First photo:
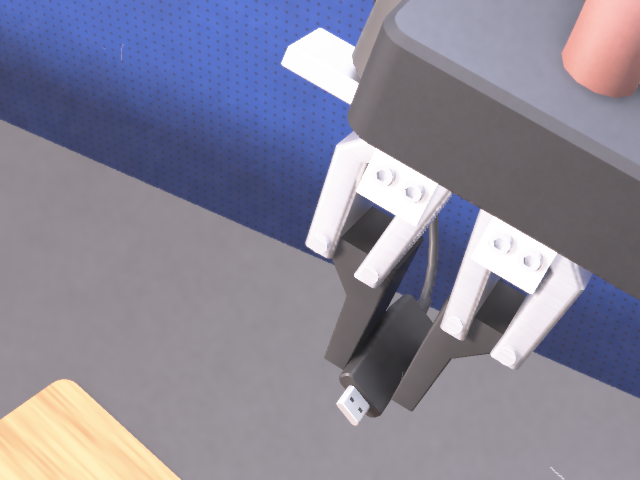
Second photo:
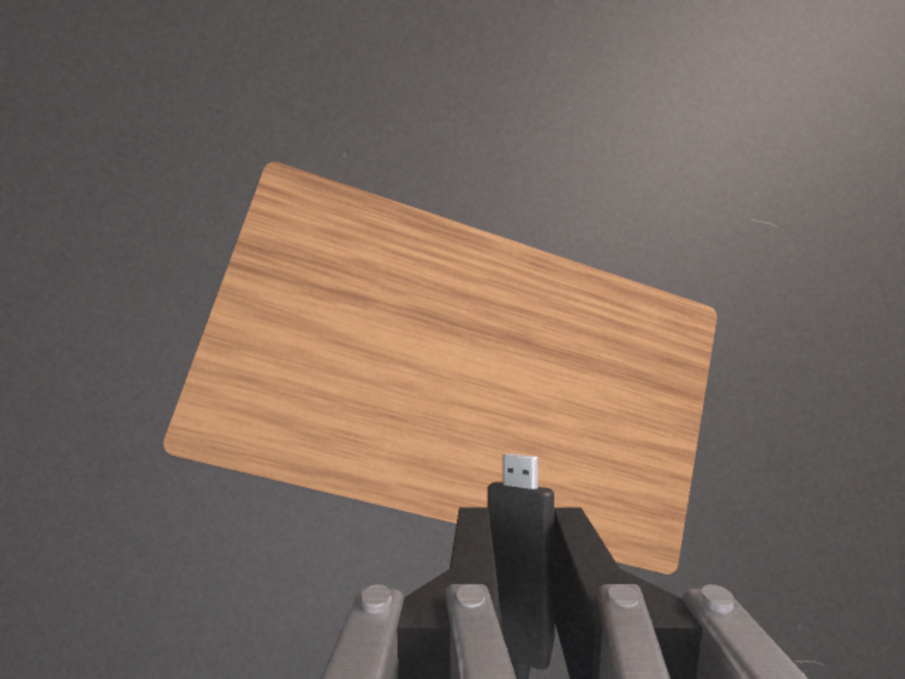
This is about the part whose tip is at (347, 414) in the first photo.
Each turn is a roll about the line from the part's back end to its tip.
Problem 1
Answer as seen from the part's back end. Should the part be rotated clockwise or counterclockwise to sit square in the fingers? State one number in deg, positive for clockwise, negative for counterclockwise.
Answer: 30.2

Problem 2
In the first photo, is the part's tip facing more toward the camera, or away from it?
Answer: Toward
